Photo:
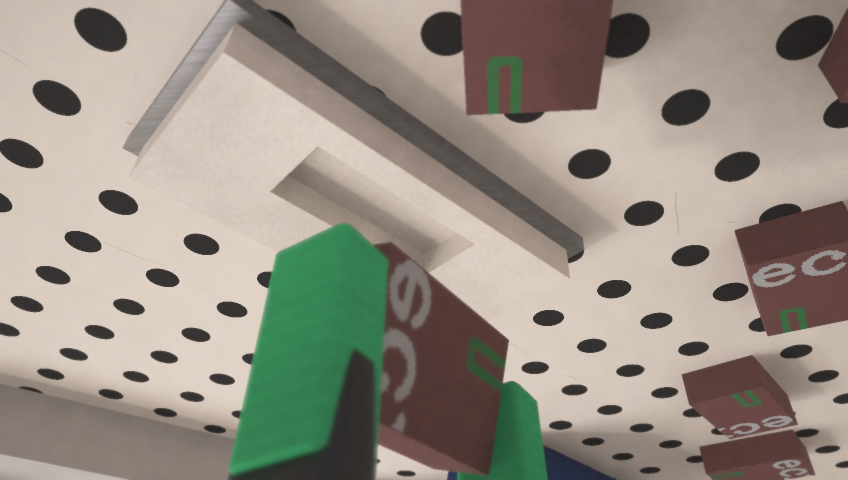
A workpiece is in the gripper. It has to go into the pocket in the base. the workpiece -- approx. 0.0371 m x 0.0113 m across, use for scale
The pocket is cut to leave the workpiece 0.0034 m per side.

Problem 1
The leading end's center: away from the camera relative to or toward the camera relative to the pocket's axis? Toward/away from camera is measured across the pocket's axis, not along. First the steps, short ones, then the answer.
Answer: Leading end at [429, 298], pocket at [376, 219]
Gap along the axis ≈ 31.2 mm
Pushed straight in, it lands at [435, 168]
Its miss has a component of 55.1 px toward the camera
Scale that way ≈ 3.2 px/mm
Offset = 55.1 / 3.2 = 17.2 mm
So: Toward
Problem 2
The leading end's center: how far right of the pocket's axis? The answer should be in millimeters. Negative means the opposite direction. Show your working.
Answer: Leading end at [429, 298], pocket at [376, 219]
Gap along the axis ≈ 31.2 mm
Pushed straight in, it lands at [435, 168]
Its miss has a component of 54.0 px right
Scale that way ≈ 4.71 px/mm
Offset = 54.0 / 4.71 = 11.5 mm
So: 11.5
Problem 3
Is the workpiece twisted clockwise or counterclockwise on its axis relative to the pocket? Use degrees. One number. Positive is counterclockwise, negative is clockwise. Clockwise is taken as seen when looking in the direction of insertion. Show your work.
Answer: Across its leading end, its midline runs from [403, 300] to [457, 296]
Matched to the pocket, that would run from [409, 303] to [452, 292]
So it's rolled about 15° clockwise
So: -15
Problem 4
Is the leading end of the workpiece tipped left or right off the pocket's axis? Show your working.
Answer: Leading end at [429, 298]
20 mm back along its center line: [404, 416]
If it were straight, that would be at [425, 411]
The difference has a component of 19.5 px left
At about 6.6 px/mm, that's 19.5 / 6.6 = 3.0 mm
Its tail end leans asin(3.0 / 20) = 9° that way, so its leading end points right
So: Right
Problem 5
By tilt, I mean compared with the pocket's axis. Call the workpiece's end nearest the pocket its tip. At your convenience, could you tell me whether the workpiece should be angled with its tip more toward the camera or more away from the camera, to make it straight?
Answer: Away
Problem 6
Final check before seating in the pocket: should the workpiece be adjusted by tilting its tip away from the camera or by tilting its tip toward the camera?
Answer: It should be adjusted by tilting its tip 11° away from the camera.
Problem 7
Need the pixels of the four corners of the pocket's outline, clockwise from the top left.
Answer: [269, 191], [317, 146], [475, 244], [423, 276]
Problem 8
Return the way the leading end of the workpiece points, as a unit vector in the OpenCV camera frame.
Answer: [0.20, -0.86, 0.48]
